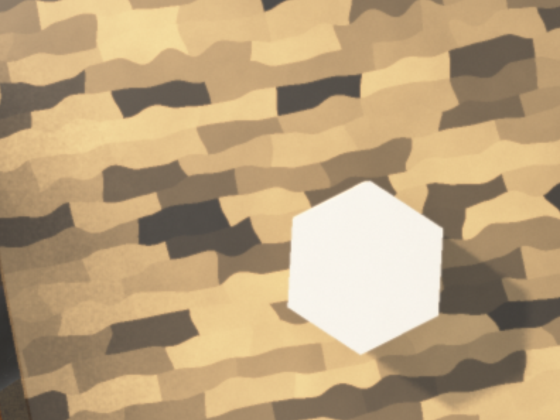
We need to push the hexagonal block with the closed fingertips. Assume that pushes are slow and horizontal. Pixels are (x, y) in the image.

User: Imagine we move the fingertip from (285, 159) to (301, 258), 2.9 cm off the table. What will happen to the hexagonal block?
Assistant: It slides, and turns counterclockwise by about 35° (seen from above).

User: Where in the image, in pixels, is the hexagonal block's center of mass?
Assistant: (362, 263)
